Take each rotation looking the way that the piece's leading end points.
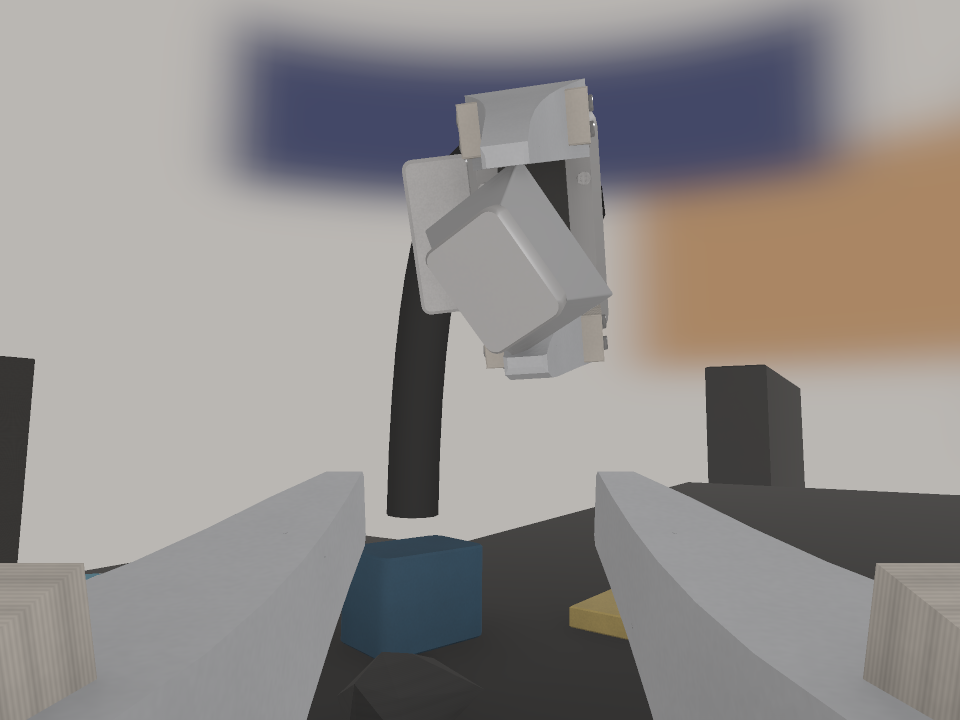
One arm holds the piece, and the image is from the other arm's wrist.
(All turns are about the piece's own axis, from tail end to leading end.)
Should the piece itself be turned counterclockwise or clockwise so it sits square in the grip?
Counterclockwise
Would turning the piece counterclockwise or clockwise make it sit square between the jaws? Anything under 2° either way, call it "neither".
Counterclockwise
